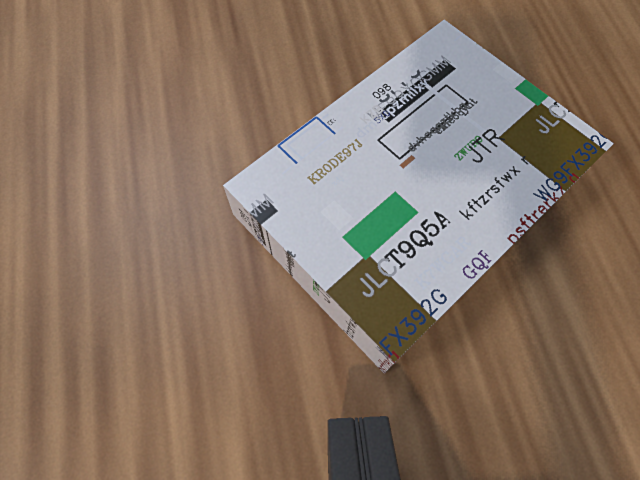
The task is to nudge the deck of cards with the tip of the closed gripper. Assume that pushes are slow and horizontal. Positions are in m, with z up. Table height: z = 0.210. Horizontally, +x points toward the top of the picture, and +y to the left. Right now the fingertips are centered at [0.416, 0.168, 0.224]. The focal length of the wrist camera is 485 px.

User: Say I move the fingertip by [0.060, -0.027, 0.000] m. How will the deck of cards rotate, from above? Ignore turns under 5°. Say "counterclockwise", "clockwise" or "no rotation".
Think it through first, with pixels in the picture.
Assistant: The push goes from [357, 444] to [445, 212].
In the picture, it goes mostly up.
The center of mass is at [416, 180]. Projected to the push's height, it's at [419, 172].
The push's line passes right of the center of mass.
Pushing up, right of the center of mass, turns it counterclockwise.
Answer: counterclockwise
